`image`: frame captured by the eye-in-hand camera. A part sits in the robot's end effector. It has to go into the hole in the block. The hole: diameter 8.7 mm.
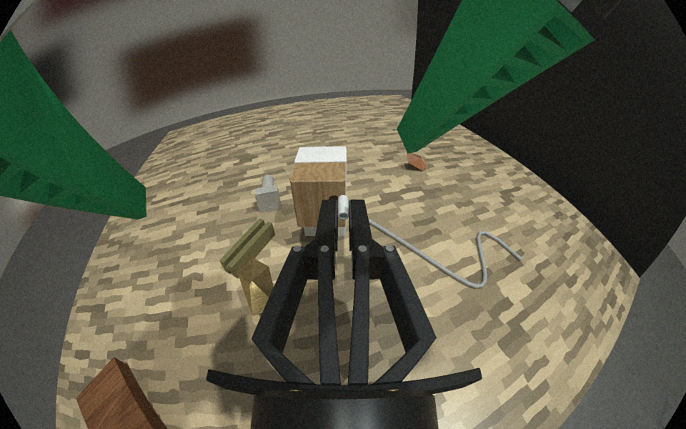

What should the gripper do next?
Swing the part's rear end 5° towards the camera, pivoting on its leading end. Shift the part 7.3 mm left and 7.6 mm away from the camera. Then push it straight in.
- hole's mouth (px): (333, 199)
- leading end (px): (343, 199)
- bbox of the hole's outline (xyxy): [328, 195, 339, 203]
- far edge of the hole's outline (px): (333, 203)
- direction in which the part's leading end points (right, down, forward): [-0.01, -0.72, 0.69]
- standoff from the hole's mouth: 9.0 mm
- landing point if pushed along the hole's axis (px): (343, 192)
